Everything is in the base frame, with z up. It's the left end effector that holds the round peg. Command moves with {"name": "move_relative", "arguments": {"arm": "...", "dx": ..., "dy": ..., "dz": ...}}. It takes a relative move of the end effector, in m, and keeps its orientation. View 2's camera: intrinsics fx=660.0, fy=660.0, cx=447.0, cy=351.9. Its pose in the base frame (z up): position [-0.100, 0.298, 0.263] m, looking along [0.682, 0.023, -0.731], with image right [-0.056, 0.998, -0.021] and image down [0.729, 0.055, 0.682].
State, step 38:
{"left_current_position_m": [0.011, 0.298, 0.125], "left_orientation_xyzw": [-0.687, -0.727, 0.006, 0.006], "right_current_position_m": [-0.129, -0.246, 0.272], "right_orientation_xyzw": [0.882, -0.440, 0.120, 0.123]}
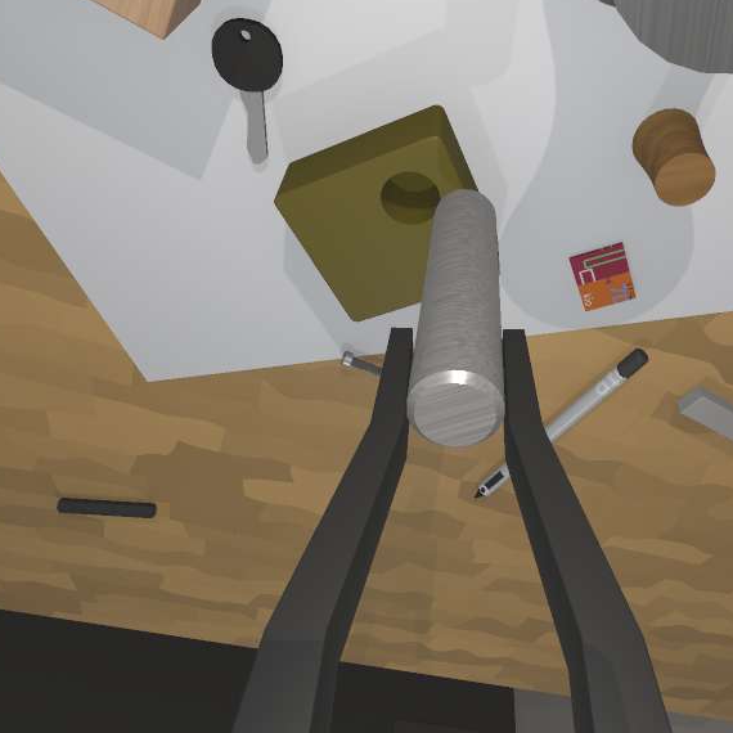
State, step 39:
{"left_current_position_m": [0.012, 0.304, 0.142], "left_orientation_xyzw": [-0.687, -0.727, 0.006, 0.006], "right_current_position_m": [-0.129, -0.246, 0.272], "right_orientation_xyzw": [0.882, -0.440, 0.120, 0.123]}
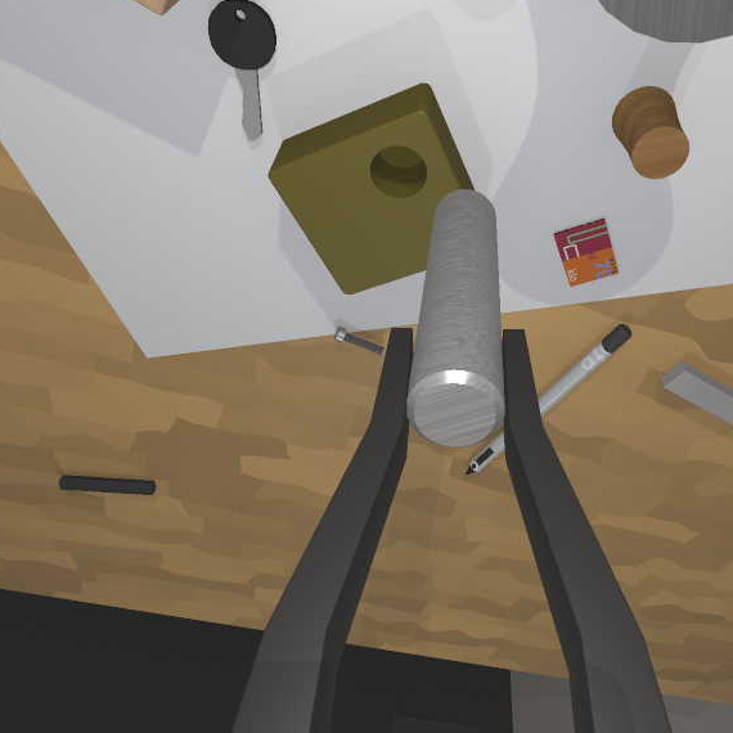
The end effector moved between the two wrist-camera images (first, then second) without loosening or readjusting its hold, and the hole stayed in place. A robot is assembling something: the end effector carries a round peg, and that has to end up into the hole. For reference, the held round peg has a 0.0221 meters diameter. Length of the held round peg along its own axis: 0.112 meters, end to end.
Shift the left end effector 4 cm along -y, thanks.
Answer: {"name": "move_relative", "arguments": {"arm": "left", "dx": 0.000, "dy": -0.040, "dz": 0.000}}
